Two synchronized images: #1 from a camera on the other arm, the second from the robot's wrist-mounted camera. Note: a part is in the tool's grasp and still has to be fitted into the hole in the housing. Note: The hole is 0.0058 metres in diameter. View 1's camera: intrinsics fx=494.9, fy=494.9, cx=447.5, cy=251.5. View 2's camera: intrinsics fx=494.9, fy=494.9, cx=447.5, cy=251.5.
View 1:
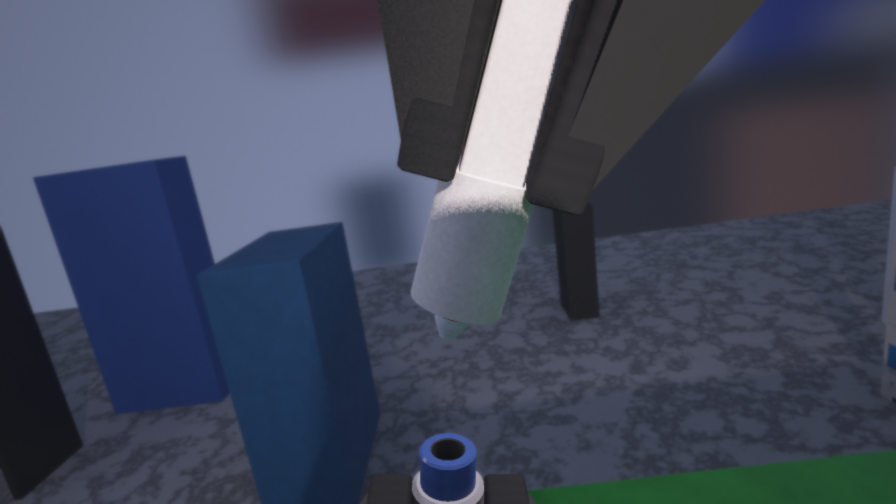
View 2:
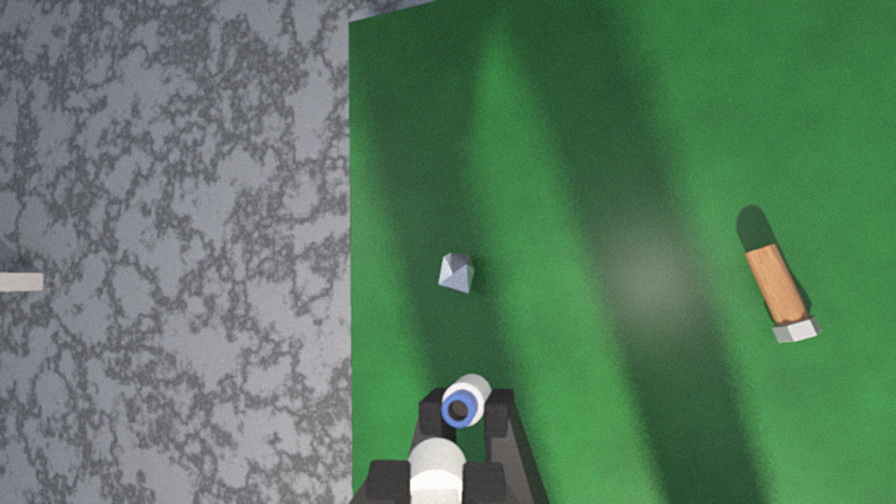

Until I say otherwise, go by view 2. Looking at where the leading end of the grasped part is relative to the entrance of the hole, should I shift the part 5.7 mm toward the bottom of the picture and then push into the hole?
Not yet. That move goes the wrong way. Tilt the part's back end 14° left, pivoting on its tip. Move the part 5.7 mm toward the top of the picture. Then guide it straight in.
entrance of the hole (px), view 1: [447, 448]
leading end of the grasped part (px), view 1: [446, 336]
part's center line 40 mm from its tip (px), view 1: [520, 65]
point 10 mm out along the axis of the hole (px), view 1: [447, 398]
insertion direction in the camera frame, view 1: [0.00, 0.97, 0.25]
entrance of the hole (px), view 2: [457, 410]
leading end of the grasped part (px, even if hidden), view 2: [436, 459]
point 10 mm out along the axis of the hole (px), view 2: [450, 420]
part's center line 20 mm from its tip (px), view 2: [435, 495]
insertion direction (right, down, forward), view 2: [0.23, 0.06, 0.97]
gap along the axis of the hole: 24.1 mm
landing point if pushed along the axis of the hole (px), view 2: [457, 430]
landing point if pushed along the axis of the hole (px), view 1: [446, 471]
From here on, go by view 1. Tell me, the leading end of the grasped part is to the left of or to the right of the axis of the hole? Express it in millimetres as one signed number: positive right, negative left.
-0.2
